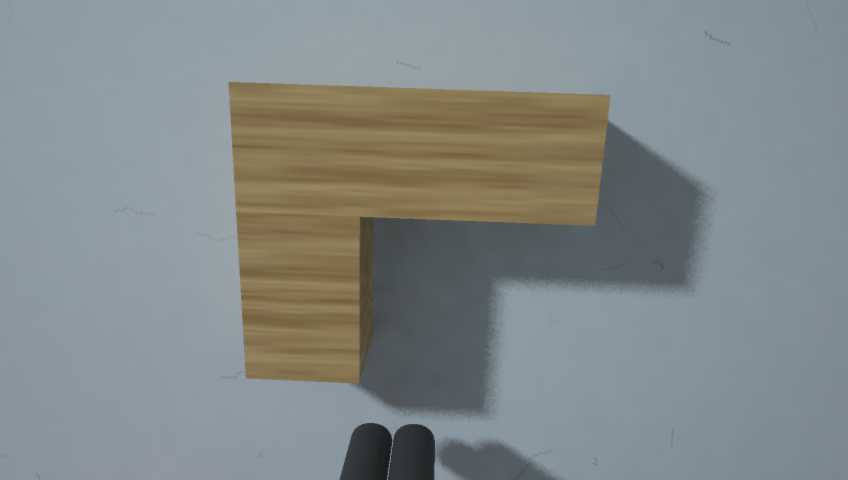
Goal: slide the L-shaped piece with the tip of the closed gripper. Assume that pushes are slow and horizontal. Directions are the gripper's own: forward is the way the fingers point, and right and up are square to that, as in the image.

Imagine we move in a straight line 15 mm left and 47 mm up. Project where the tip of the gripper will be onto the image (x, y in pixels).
[325, 255]

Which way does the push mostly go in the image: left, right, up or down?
up

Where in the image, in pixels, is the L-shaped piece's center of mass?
[380, 198]

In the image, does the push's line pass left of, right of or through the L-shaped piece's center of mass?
Left of it

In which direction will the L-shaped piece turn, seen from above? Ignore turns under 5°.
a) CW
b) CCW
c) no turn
a

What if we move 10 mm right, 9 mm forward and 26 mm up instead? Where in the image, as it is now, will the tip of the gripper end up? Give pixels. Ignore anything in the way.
[433, 327]

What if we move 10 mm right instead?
[434, 440]

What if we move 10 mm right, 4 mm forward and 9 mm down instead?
[434, 459]

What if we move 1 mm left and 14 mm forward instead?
[392, 407]

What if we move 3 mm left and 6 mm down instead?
[381, 460]

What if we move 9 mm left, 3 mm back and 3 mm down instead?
[353, 458]
